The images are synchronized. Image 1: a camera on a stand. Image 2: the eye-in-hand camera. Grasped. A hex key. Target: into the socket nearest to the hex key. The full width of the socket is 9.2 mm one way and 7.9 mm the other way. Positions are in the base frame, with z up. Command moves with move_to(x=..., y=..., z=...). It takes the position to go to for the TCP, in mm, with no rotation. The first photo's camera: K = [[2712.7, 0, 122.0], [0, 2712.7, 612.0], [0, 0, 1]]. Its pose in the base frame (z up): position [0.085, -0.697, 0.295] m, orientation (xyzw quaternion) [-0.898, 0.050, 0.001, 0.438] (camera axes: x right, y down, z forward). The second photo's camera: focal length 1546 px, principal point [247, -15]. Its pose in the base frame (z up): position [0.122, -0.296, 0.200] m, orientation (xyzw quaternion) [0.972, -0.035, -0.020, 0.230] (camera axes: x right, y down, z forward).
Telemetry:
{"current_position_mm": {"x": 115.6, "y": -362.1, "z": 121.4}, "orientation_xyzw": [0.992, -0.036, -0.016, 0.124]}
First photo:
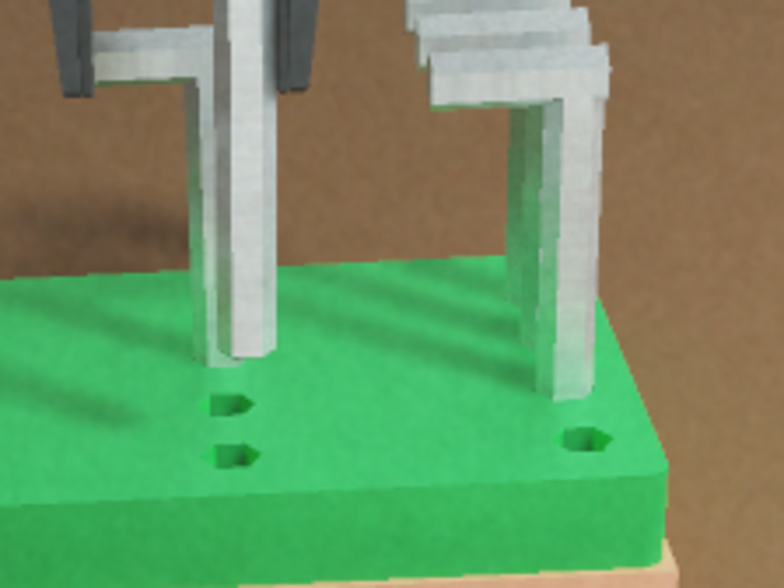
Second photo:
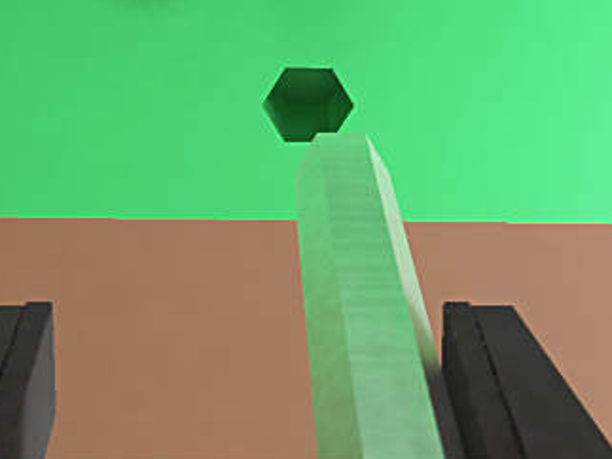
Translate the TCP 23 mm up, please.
move_to(x=115.6, y=-362.1, z=144.4)

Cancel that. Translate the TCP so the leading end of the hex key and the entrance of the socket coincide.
move_to(x=112.8, y=-364.7, z=105.5)
